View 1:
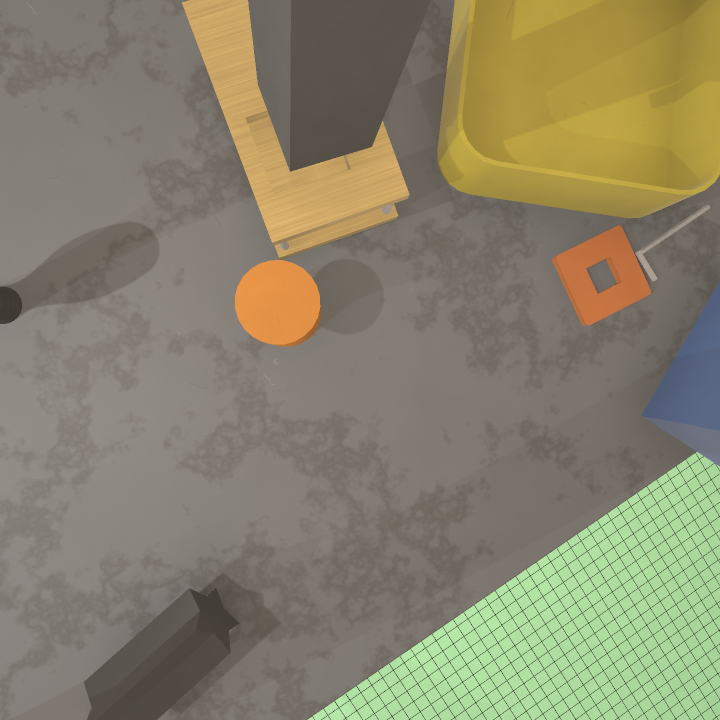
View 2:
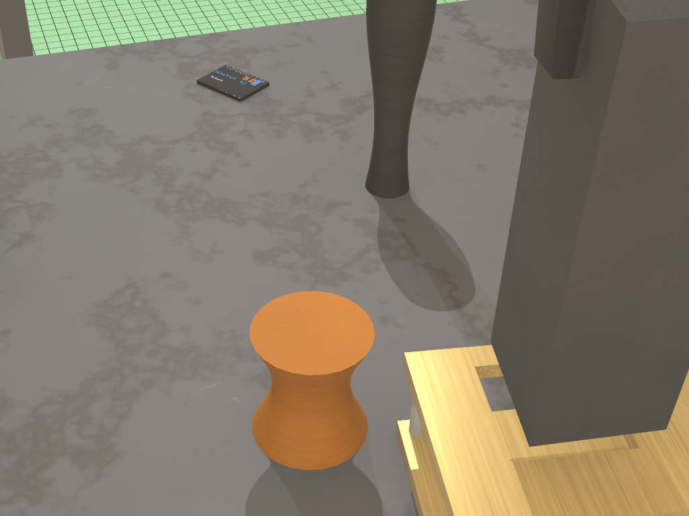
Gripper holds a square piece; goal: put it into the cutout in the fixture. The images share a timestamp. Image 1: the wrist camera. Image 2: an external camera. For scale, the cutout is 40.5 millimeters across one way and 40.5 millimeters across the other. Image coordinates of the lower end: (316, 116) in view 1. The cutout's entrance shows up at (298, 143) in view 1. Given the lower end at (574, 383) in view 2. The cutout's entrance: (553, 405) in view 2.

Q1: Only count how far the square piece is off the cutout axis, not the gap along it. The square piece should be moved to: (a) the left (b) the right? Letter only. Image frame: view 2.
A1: a
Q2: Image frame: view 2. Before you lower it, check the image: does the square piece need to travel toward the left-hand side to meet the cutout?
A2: Yes
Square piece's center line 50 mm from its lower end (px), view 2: (607, 258)
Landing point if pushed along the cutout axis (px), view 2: (563, 428)
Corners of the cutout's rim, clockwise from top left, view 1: (245, 117), (322, 92), (350, 169), (274, 195)
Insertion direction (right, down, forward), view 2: [-0.04, 0.79, 0.61]
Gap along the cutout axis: 19.4 mm
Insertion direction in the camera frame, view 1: [-0.08, -0.01, 1.00]
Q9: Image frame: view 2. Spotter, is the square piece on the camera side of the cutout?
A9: Yes
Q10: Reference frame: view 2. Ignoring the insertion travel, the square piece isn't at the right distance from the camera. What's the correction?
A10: Move it farther from the camera.
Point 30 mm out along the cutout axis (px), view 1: (294, 109)
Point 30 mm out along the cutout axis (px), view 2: (570, 334)
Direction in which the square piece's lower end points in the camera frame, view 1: [-0.16, -0.01, 0.99]
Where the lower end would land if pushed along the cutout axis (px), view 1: (316, 138)
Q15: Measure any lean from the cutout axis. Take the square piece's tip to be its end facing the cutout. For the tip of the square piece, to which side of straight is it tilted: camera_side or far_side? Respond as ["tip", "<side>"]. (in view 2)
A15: ["tip", "far_side"]
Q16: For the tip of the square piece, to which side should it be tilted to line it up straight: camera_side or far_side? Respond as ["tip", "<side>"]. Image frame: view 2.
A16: ["tip", "camera_side"]
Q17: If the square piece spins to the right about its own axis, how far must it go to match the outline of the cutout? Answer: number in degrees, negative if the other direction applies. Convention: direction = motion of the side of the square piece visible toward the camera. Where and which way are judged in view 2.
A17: 0
